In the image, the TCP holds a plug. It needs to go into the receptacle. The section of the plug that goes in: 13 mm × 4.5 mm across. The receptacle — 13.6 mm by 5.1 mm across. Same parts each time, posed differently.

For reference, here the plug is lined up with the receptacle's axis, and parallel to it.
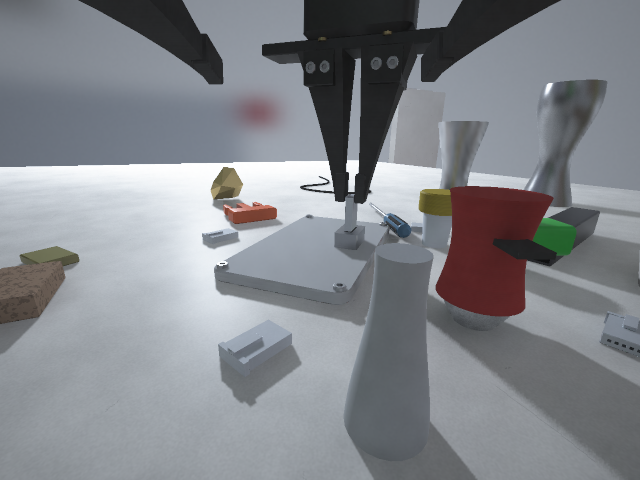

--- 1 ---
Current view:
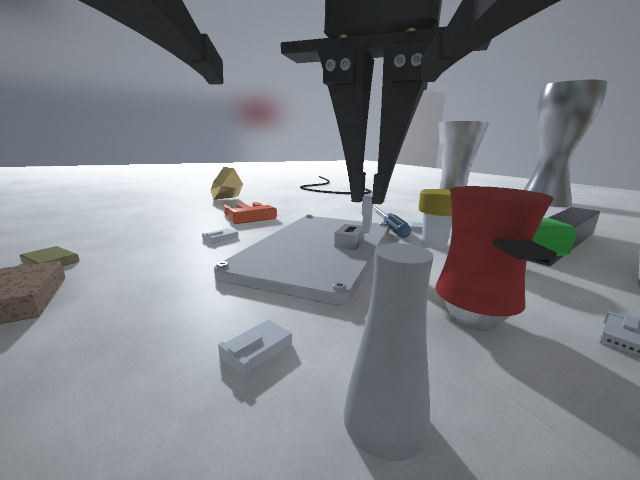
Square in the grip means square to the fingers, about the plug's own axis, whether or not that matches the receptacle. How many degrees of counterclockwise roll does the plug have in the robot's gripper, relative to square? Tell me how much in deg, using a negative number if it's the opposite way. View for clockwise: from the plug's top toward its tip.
6
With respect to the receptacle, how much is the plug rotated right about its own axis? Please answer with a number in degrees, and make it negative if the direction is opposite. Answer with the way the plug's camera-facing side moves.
6
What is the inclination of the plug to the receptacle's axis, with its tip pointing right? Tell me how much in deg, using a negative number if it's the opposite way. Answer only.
0
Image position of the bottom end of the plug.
(366, 230)

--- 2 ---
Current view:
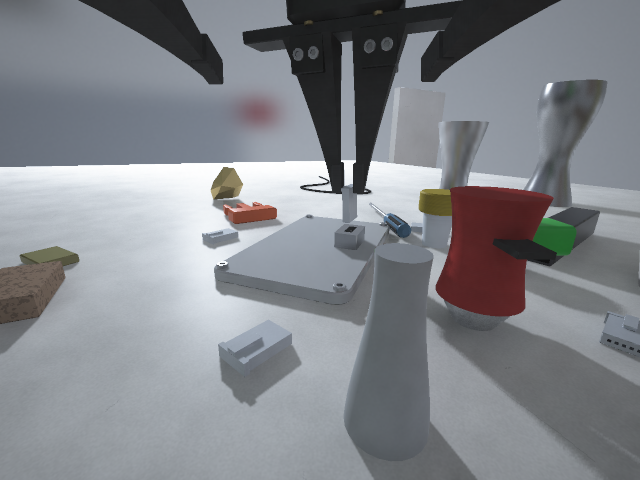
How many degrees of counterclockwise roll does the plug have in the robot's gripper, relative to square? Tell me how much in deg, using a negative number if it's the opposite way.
-13
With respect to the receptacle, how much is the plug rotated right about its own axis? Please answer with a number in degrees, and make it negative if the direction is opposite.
-8
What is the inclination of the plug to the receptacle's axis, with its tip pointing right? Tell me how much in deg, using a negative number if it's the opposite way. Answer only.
4
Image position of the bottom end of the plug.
(350, 220)

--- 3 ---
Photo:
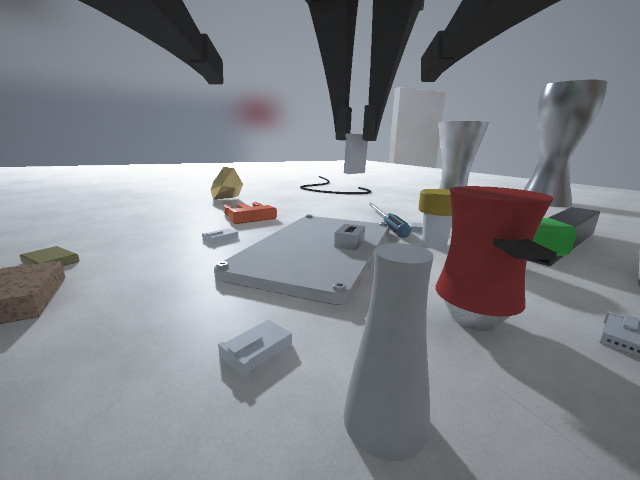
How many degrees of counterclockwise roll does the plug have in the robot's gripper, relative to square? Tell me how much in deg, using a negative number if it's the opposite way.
-31
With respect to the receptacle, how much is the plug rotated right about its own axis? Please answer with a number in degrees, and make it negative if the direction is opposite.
-31
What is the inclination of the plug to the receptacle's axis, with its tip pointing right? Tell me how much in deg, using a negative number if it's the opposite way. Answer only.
-2
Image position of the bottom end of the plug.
(354, 173)

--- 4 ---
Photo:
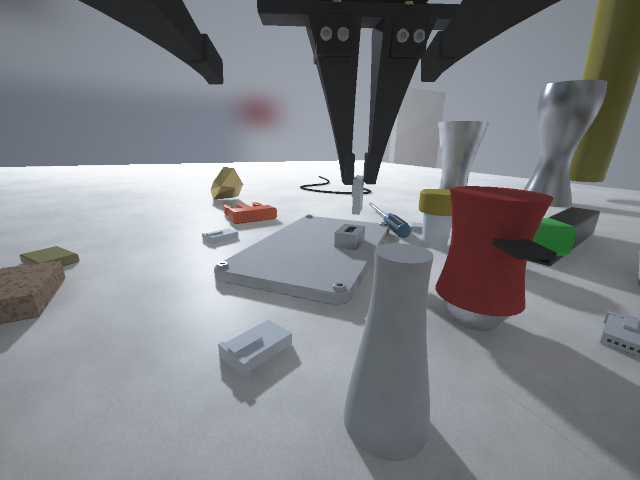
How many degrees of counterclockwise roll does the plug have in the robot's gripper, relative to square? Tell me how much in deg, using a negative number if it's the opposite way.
-19
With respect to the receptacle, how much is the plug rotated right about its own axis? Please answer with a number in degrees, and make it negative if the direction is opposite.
5
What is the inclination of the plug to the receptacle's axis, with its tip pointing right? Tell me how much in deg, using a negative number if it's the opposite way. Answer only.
0
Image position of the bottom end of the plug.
(357, 211)

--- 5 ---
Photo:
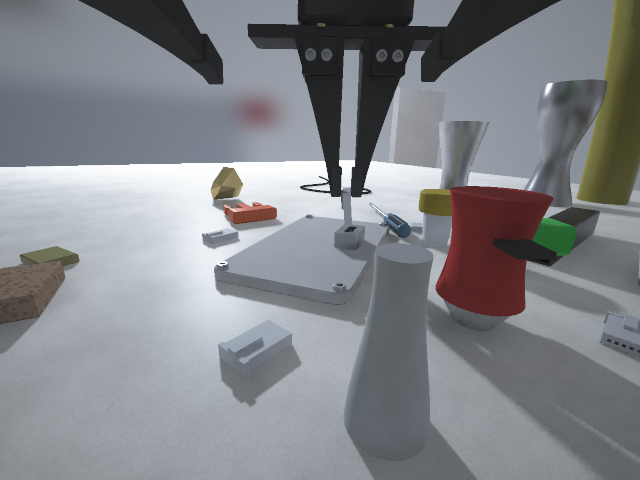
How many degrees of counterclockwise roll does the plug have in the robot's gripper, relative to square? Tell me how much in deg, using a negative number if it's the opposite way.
-4
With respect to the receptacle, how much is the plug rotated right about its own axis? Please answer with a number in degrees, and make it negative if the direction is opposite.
15
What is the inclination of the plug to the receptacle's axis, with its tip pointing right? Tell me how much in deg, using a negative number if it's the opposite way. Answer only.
5
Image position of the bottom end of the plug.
(348, 223)

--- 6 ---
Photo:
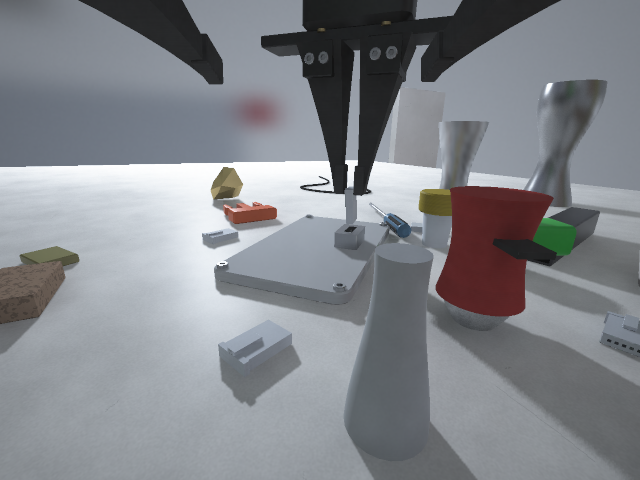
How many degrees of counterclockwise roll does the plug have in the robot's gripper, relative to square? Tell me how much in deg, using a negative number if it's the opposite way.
3
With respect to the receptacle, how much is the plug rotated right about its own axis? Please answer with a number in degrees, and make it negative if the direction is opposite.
3
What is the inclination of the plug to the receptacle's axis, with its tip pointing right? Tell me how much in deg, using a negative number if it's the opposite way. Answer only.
4
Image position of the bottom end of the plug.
(351, 221)

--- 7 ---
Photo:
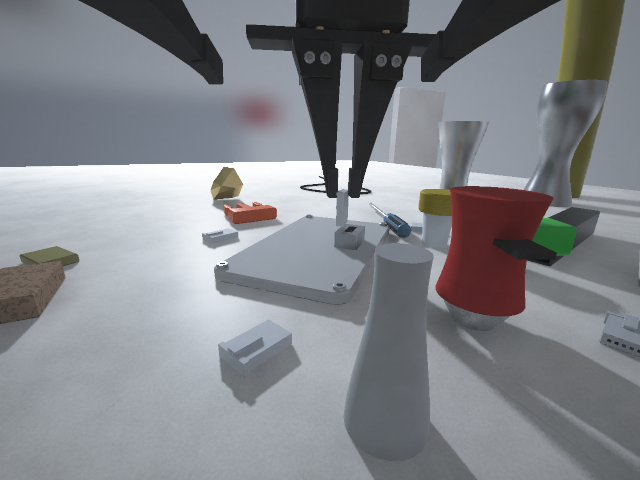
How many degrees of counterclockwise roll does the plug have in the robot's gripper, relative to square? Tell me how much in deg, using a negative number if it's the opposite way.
-24
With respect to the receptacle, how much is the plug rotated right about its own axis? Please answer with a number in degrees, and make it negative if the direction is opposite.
2
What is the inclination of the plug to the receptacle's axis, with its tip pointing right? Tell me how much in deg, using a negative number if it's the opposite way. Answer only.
0
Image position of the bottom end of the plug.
(341, 224)
